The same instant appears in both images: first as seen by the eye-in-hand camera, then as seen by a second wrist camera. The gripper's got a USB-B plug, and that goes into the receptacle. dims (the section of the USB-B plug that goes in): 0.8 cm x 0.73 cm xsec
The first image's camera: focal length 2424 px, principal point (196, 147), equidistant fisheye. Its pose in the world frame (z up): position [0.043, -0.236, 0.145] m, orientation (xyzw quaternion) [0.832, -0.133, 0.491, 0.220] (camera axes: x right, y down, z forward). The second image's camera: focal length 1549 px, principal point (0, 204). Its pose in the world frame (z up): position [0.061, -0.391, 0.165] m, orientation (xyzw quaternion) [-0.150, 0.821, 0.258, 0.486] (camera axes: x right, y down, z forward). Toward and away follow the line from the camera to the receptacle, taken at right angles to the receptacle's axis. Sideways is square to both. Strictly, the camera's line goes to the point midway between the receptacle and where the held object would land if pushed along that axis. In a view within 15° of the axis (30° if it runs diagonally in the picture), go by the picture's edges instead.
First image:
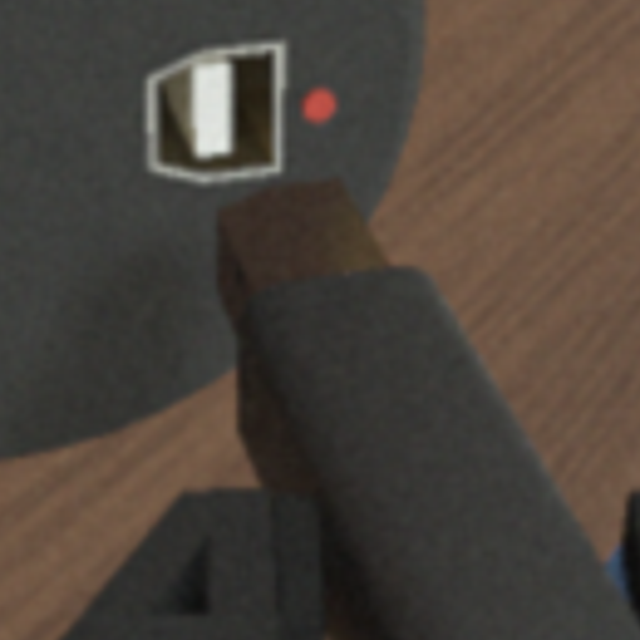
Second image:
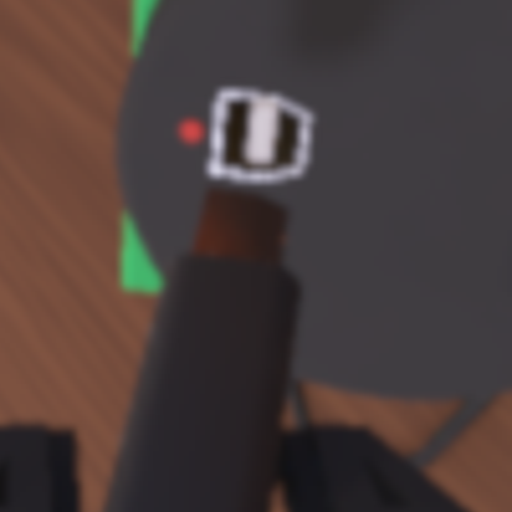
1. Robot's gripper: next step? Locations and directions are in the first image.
It's lined up and straight, so slide it straight in.

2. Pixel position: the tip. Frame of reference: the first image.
(276, 242)

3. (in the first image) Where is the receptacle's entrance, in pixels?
(215, 115)

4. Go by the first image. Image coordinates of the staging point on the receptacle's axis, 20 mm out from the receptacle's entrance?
(301, 282)

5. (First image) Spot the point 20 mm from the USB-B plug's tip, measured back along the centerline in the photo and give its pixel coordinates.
(378, 441)

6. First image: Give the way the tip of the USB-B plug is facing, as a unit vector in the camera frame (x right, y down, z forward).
[-0.24, -0.48, 0.84]

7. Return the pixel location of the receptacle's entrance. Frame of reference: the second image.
(260, 137)

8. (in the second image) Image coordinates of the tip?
(245, 227)

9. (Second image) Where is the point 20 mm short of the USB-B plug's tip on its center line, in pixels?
(217, 370)

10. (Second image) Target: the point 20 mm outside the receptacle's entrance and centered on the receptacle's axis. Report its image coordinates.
(237, 257)

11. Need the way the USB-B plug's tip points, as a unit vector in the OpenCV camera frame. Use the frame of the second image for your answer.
[0.24, -0.55, 0.80]

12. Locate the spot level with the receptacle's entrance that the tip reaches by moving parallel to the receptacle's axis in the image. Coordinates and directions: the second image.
(262, 137)

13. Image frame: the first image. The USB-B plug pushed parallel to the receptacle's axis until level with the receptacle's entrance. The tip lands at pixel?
(212, 117)
